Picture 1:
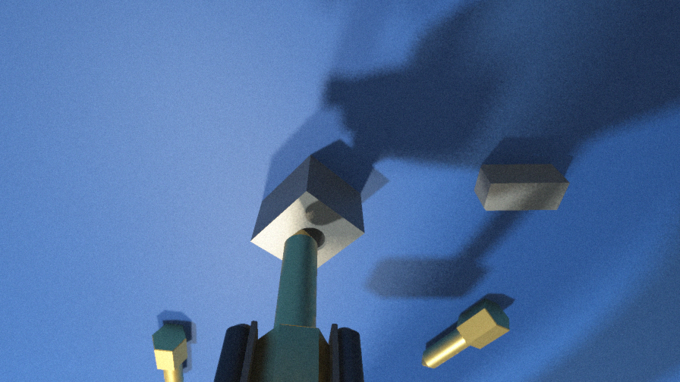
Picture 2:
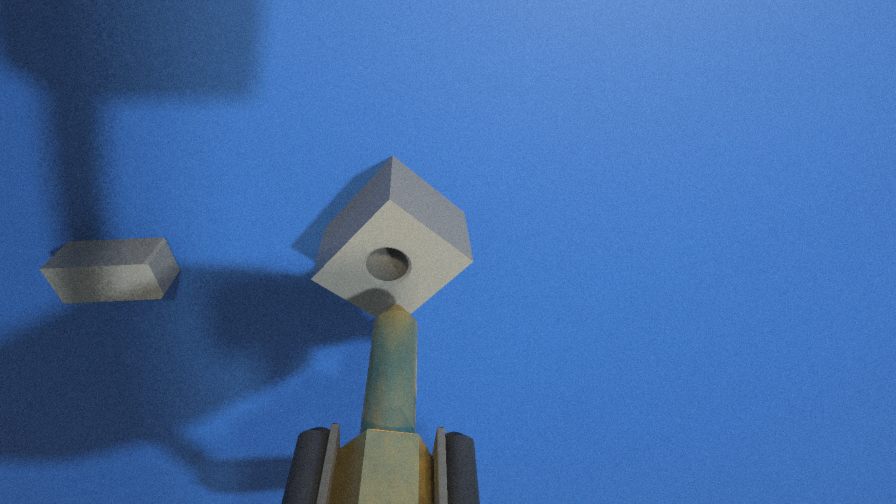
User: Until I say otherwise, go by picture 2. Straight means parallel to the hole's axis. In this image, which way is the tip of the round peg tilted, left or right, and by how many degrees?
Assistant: Right, 1.6 degrees
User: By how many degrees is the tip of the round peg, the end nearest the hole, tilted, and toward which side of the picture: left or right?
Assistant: 1.6° to the right
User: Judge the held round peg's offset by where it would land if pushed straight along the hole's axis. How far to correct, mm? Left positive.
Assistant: 3.7 mm
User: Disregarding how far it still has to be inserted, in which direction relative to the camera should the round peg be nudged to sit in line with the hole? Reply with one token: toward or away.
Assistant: toward
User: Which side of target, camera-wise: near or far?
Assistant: Far.
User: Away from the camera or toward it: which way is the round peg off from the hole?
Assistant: away
